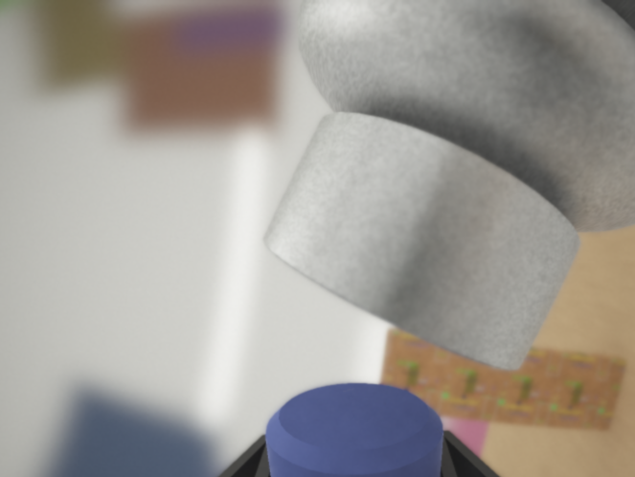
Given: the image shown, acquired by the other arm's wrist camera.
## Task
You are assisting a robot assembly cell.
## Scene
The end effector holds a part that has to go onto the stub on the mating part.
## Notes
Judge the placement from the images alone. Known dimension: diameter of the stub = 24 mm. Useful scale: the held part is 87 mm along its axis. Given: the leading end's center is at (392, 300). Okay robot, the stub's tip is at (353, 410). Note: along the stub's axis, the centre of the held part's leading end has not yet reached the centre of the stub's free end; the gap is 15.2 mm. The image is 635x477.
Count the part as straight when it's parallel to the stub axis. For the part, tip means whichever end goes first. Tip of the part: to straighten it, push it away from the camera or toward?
Away
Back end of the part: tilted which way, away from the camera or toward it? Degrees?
Away from the camera, 2.6°
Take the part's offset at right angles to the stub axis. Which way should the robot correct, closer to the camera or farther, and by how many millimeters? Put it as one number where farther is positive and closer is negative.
+1 mm
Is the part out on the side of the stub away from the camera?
No
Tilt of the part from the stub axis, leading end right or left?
Left
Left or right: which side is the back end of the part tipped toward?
Right
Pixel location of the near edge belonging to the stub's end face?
(350, 450)
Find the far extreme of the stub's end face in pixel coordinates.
(356, 382)
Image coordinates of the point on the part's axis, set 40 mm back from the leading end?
(520, 33)
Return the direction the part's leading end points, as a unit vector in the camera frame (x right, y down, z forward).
[-0.44, 0.89, 0.12]
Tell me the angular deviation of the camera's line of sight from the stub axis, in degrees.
63.2°
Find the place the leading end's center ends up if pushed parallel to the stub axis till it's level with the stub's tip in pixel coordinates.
(392, 412)
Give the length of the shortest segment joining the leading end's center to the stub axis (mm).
5 mm
